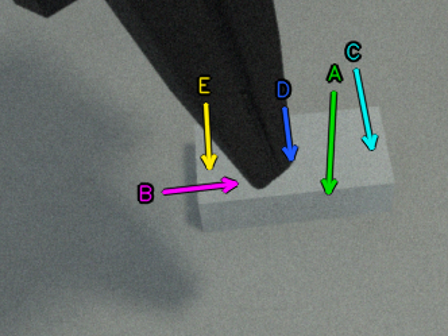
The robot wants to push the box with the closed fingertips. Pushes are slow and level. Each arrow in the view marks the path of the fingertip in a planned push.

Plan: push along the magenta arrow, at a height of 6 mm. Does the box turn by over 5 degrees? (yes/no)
no
